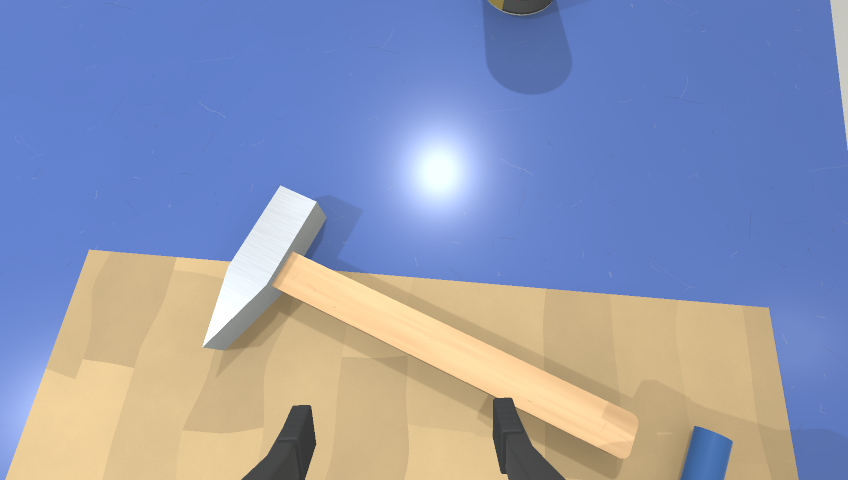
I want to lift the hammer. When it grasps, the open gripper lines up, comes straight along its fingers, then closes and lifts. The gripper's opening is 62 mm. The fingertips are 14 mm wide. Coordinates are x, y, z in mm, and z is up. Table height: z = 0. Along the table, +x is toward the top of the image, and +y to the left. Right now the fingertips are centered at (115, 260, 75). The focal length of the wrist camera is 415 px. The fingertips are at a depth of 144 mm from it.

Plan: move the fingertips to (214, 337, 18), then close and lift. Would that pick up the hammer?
Yes.
